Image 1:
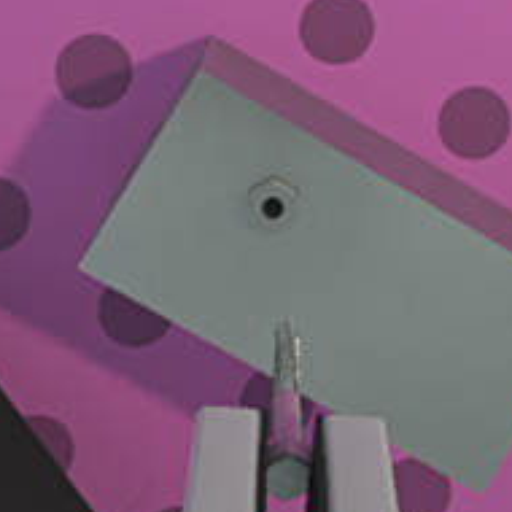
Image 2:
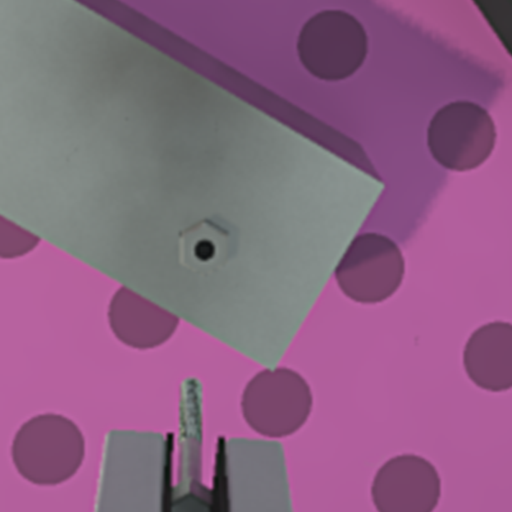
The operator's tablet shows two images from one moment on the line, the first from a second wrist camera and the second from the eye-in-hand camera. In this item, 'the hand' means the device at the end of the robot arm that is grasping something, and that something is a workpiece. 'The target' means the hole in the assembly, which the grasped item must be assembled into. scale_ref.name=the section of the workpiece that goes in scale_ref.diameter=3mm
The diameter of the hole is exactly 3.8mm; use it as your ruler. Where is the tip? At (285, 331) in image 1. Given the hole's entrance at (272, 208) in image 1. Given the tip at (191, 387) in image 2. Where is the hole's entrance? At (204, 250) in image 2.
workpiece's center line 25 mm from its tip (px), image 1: (287, 473)
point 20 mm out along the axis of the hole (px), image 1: (270, 266)
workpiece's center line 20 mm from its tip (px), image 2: (189, 484)
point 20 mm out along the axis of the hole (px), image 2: (206, 303)
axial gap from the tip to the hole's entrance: 40 mm
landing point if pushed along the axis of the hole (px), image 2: (191, 259)
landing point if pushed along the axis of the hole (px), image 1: (286, 198)
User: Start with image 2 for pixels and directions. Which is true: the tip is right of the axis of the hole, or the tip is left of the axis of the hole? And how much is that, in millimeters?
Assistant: left, 2 mm
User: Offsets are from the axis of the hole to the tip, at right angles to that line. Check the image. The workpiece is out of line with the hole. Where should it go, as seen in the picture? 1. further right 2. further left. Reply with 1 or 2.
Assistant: 1
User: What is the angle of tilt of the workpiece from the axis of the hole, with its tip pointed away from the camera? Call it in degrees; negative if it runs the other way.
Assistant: +1
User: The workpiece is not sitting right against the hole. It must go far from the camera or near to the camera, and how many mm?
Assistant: Near to the camera, by 1 mm.
